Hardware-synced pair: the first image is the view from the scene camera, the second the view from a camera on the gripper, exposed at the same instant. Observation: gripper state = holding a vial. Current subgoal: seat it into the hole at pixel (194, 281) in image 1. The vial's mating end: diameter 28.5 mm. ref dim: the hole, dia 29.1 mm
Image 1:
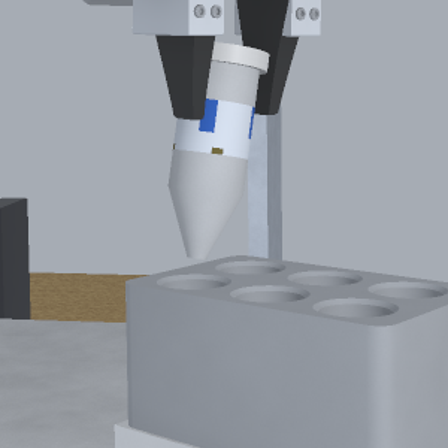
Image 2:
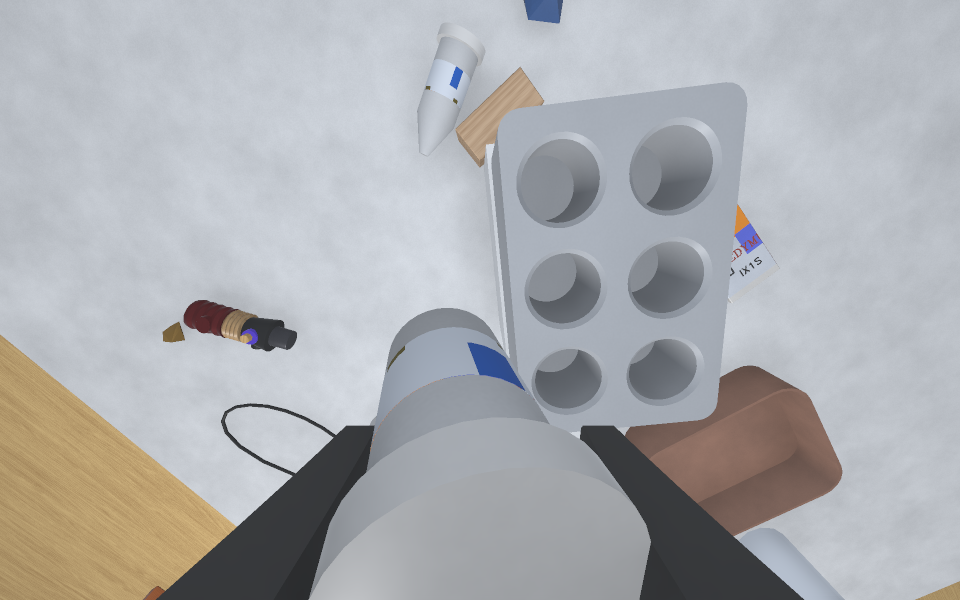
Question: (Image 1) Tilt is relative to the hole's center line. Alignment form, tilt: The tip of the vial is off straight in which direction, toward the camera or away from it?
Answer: The tip is off straight by 7.1° toward the camera.
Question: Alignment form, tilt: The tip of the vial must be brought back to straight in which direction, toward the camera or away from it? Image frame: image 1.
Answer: The tip must be brought back 7.1° away from the camera.
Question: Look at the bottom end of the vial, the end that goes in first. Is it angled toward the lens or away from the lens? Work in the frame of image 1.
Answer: toward
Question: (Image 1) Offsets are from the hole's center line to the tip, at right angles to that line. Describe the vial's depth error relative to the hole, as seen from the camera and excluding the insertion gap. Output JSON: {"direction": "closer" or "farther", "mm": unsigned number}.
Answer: {"direction": "closer", "mm": 64.2}
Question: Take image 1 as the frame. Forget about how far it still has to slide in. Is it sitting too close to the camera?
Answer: Yes
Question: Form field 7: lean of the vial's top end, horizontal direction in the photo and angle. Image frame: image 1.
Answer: Right, 8.4°
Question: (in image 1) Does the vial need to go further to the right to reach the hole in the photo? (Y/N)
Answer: N
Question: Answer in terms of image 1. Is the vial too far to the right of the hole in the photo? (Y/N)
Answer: Y
